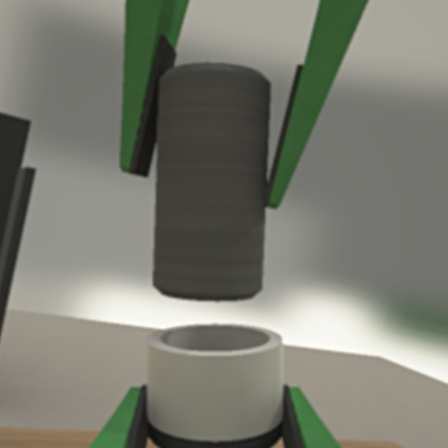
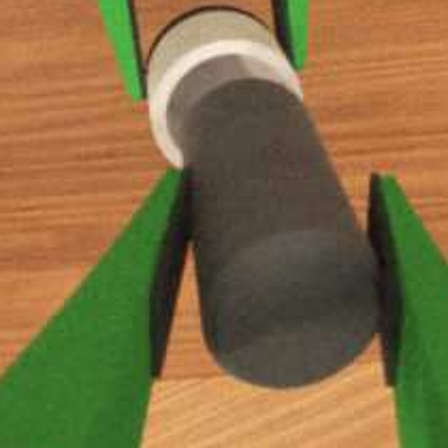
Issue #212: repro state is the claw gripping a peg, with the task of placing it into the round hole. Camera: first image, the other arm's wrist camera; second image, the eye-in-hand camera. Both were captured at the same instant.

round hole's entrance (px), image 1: (215, 337)
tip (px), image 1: (207, 294)
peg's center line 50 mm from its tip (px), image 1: (214, 93)
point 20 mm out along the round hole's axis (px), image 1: (215, 258)
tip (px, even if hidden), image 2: (246, 134)
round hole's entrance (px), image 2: (228, 111)
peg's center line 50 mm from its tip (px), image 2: (293, 301)
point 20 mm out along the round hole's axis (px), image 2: (244, 157)
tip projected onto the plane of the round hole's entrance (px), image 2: (237, 110)
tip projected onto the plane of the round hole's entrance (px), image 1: (207, 337)
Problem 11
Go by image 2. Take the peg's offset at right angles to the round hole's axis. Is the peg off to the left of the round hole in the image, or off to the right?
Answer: It's off to the right.
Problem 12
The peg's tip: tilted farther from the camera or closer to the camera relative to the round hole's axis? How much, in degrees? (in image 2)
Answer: 0 degrees
